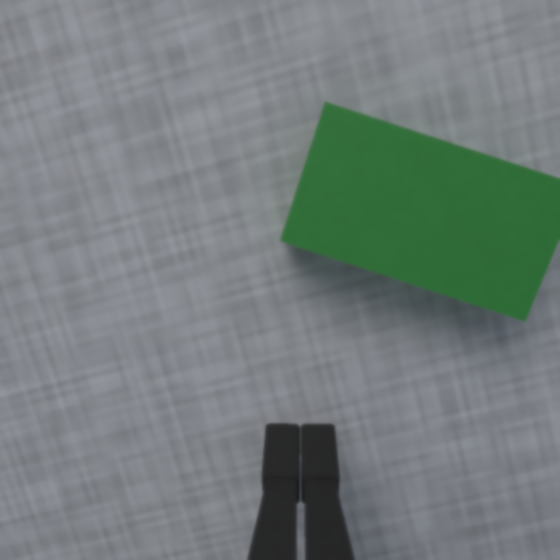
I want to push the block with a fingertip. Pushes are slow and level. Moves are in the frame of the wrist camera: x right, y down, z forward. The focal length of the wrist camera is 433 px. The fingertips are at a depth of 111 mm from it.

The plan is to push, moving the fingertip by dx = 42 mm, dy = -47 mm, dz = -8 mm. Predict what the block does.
It slides, and turns counterclockwise by about 30° (seen from above).
